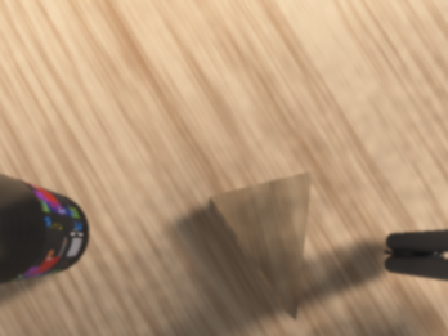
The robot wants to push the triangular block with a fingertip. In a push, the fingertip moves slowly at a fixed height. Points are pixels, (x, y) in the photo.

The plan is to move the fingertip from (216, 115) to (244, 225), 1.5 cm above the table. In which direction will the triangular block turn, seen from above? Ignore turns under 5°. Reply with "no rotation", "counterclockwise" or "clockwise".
counterclockwise
